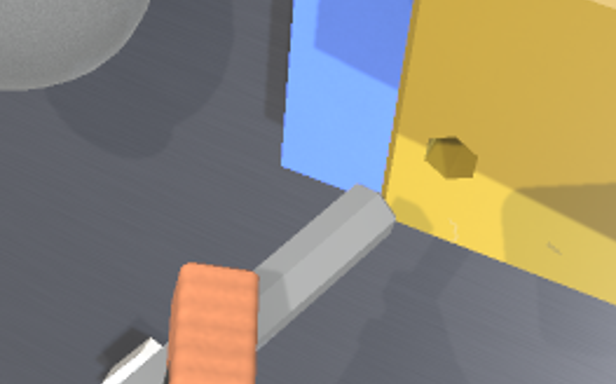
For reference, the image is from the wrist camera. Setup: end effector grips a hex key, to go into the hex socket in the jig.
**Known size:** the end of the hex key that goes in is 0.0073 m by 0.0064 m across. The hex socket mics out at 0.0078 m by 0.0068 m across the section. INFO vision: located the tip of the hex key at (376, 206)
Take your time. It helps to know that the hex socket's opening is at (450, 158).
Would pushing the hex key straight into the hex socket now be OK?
No. Tilt the hex key's rear end 18° right and 13° to the near side, pivoting on its tip. Twist it 10° counterclockwise, as seen from its rear end. Shift the hex key 5 mm right and 4 mm to the far side. Then guide it straight in.
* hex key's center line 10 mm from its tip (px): (316, 257)
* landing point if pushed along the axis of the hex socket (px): (423, 121)
